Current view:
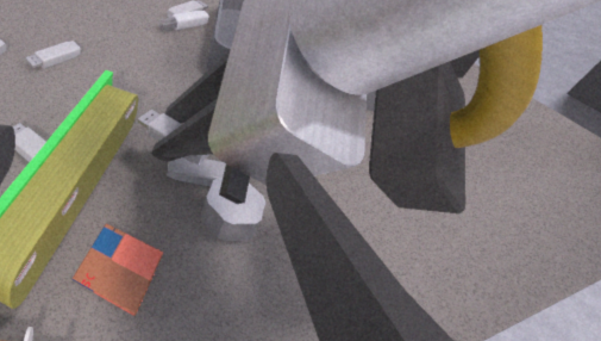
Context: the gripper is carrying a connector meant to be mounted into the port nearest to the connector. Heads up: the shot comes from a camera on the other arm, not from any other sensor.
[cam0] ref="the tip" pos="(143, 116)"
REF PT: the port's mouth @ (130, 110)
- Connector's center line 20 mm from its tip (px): (168, 132)
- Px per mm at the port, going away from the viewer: 0.4
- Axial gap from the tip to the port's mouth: 10 mm
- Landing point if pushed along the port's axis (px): (129, 111)
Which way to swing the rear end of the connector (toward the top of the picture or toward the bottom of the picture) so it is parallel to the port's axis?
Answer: Up
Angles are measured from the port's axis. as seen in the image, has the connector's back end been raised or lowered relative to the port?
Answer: it's been lowered.
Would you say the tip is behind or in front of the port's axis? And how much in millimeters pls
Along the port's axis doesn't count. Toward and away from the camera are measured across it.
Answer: Can't tell exactly from this view: probably between 12 mm in front and 2 mm behind. A closer look or another angle would help.
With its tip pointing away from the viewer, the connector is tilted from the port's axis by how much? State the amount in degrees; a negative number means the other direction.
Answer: 13
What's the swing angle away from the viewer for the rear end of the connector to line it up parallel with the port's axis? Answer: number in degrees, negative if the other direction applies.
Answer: 13
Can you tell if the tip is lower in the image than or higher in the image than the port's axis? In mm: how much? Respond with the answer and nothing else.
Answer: 1 mm lower
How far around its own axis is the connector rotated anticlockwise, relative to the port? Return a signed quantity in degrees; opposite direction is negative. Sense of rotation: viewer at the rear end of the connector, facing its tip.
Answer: -3
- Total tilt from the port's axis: 17 degrees
